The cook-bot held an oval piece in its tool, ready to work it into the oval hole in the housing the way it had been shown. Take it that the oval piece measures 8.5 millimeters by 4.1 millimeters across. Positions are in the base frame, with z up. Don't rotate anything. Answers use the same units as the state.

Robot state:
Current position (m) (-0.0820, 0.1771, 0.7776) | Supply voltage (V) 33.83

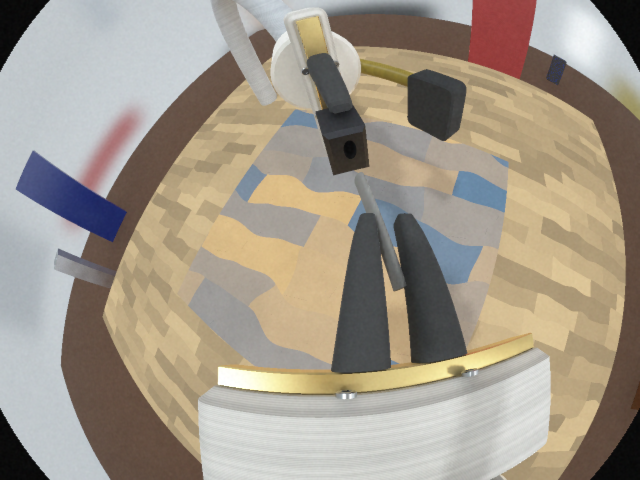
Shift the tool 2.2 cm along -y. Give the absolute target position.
(-0.0820, 0.1551, 0.7776)
